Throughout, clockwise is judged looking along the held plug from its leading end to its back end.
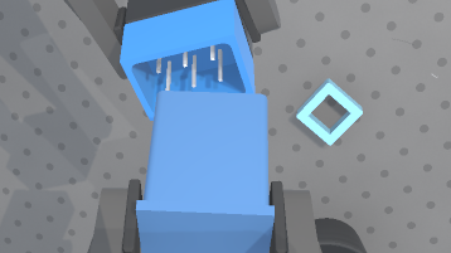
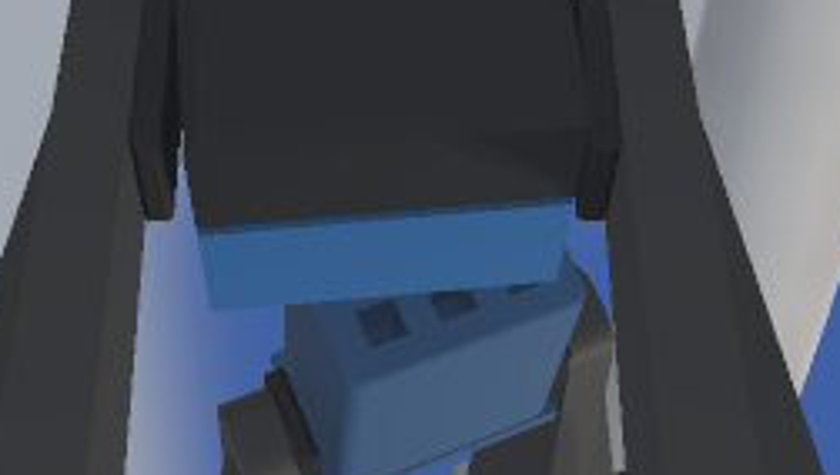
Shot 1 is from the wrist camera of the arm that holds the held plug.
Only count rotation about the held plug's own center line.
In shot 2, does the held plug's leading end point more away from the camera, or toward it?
Toward
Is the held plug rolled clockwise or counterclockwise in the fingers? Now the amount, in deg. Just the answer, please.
0°
